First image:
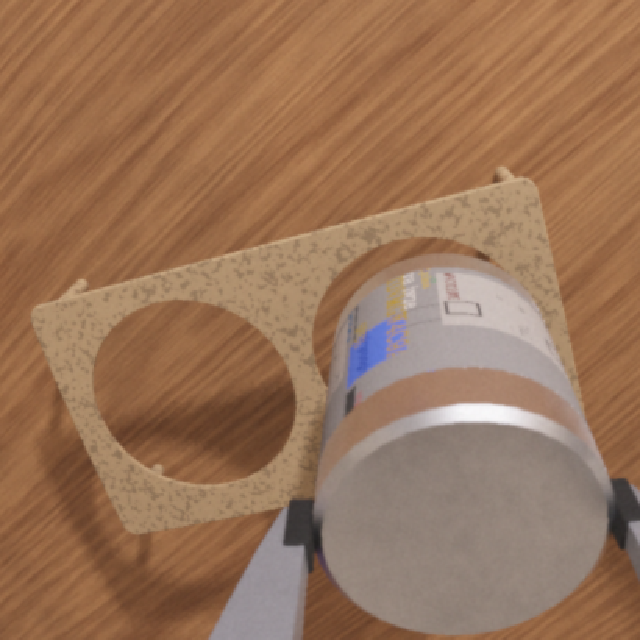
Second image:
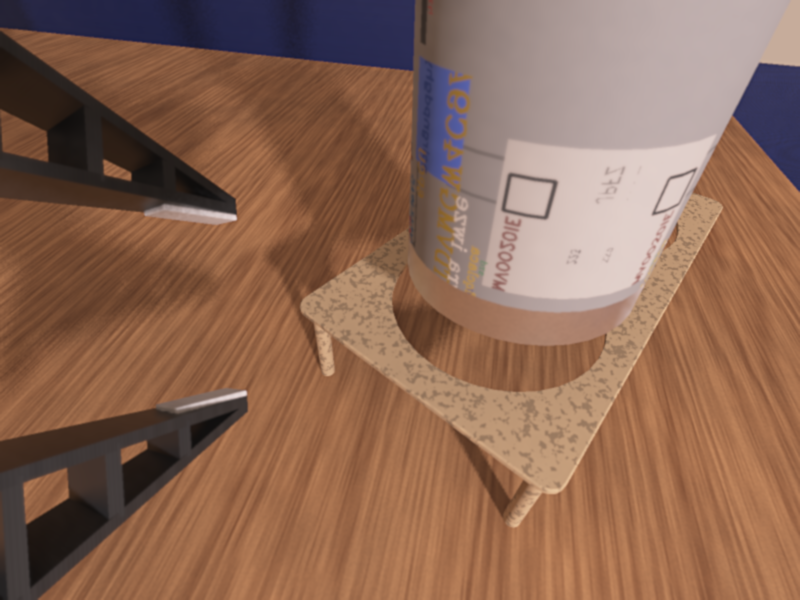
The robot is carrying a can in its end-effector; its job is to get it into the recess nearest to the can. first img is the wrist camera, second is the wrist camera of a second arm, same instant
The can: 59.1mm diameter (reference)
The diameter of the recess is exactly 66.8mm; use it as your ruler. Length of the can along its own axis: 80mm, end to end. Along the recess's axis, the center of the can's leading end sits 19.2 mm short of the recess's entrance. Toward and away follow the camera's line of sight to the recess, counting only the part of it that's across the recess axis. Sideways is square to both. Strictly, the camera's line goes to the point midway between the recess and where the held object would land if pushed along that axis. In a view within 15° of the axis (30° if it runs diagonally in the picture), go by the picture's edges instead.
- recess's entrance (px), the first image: (422, 343)
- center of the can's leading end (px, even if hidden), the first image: (440, 350)
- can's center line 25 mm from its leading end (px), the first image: (446, 396)
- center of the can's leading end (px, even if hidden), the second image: (515, 270)
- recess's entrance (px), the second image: (496, 301)
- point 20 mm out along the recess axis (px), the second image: (510, 252)
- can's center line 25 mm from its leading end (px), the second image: (536, 185)
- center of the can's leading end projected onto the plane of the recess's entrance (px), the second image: (501, 317)
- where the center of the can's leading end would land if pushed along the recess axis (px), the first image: (435, 325)
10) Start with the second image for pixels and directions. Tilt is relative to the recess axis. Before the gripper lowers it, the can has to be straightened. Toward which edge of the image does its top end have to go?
Right
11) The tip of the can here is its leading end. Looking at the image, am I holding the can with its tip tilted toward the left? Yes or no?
No
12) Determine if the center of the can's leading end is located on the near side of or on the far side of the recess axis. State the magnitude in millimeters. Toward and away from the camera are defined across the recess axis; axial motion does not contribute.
near side, 6.4 mm
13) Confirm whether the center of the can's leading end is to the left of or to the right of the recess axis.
right
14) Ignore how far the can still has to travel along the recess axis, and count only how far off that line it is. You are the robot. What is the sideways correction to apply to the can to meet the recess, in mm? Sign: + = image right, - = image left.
-2.7 mm
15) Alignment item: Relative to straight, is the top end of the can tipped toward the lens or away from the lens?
The top end is tipped 3° away from the lens.
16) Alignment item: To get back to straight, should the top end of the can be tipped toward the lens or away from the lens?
The top end should be tipped 3° toward the lens.
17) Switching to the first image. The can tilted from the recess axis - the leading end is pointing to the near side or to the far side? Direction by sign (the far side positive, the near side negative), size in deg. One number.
-3
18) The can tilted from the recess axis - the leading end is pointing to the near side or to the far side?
near side
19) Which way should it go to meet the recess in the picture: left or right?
Left
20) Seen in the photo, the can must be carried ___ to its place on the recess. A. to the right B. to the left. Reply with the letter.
B
